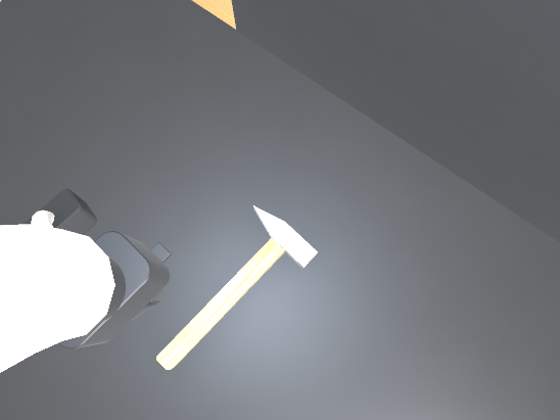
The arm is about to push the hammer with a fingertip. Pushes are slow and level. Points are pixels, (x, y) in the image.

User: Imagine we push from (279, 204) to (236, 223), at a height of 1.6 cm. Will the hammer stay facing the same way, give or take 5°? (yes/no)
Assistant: no
